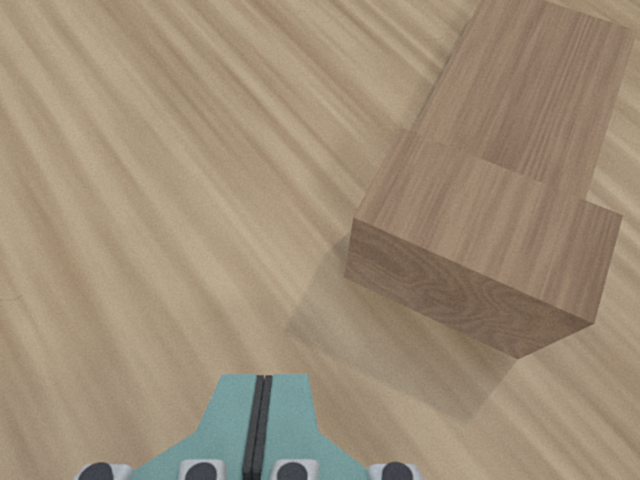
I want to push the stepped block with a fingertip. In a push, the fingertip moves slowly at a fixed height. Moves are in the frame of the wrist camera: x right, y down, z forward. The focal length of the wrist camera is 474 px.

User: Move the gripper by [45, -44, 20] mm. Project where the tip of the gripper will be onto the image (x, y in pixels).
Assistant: [462, 199]

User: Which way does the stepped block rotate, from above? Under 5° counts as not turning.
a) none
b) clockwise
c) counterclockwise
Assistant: a
